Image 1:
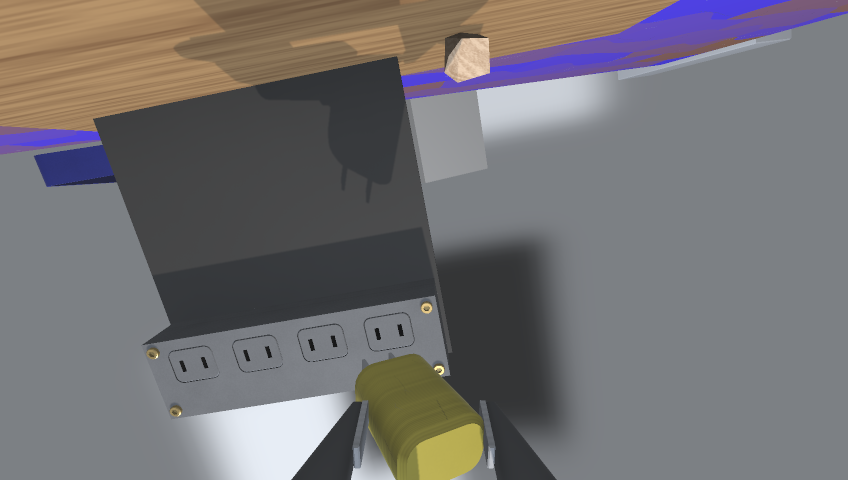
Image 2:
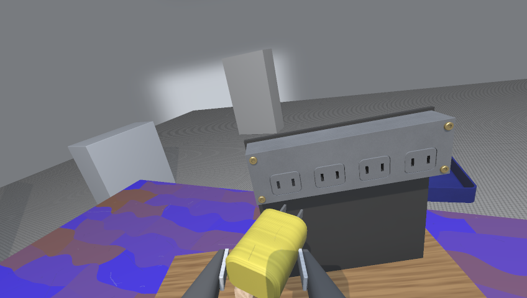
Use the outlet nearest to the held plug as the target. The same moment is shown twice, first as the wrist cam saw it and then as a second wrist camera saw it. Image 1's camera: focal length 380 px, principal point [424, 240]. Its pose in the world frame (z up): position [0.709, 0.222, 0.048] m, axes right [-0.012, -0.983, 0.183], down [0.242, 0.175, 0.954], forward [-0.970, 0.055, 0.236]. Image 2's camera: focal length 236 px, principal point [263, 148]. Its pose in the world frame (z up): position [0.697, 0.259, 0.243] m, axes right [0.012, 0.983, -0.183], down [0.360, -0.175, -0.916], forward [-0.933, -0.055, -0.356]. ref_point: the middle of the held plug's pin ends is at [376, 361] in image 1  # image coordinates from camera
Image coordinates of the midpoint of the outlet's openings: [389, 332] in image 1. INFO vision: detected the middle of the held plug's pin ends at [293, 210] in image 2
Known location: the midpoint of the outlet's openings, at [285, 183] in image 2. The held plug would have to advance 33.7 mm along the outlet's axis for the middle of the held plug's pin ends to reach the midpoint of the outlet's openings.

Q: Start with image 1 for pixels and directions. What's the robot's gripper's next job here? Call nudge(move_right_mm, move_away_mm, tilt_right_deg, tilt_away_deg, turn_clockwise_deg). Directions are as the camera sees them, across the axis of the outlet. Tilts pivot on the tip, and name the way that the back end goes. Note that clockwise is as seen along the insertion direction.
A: nudge(2.8, 2.2, -26, 8, -11)
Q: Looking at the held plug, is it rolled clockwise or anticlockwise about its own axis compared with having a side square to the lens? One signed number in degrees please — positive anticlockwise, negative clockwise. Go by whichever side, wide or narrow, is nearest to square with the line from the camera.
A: -29.4
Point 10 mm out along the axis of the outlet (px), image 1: [387, 341]
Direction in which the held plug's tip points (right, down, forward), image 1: [-0.45, -0.19, 0.87]
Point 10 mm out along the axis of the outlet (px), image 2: [287, 189]
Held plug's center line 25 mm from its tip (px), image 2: [279, 232]
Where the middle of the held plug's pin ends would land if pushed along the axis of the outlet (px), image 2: [288, 186]
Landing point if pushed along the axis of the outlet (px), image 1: [384, 327]
